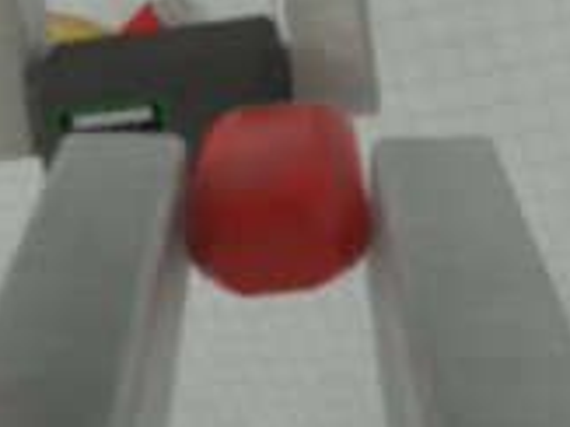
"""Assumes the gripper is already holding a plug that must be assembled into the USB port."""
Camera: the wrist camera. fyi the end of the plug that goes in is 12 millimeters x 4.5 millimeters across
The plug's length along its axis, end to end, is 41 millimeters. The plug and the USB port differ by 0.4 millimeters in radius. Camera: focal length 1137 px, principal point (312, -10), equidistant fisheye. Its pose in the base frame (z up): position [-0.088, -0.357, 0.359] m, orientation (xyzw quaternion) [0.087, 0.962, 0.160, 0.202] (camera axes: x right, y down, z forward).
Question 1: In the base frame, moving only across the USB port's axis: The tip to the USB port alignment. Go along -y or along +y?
-y
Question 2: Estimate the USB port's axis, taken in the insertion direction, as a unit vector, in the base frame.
[0.40, 0.00, -0.92]
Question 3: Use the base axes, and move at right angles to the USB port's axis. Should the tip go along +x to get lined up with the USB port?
yes
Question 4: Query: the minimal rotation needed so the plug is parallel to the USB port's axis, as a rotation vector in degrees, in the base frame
[-6, 0, -2]
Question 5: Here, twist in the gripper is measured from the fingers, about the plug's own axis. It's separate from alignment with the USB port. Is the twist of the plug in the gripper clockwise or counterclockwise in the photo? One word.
counterclockwise
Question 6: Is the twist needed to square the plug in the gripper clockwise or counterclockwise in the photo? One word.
clockwise
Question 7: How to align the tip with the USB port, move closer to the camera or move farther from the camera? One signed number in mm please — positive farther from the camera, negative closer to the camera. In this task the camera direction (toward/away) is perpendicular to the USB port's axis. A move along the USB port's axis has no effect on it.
5.4
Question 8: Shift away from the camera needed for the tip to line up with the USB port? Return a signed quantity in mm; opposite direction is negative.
5.4
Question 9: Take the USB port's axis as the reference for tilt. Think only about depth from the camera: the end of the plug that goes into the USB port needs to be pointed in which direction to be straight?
Toward the camera
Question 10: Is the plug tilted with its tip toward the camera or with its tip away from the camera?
It's tilted 6° with its tip away from the camera.
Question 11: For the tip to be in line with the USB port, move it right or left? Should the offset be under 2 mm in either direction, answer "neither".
left
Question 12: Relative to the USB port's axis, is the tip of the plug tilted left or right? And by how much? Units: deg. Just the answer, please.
2° right
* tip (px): (284, 119)
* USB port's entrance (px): (112, 127)
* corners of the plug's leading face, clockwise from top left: (231, 107), (332, 95), (336, 131), (236, 143)
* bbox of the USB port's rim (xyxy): [56, 100, 167, 153]
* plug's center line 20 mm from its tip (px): (280, 175)
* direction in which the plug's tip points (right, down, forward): [-0.01, -0.17, 0.99]
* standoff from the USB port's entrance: 1.0 mm
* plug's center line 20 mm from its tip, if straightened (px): (284, 194)
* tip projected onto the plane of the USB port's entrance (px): (284, 116)
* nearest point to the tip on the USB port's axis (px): (110, 130)
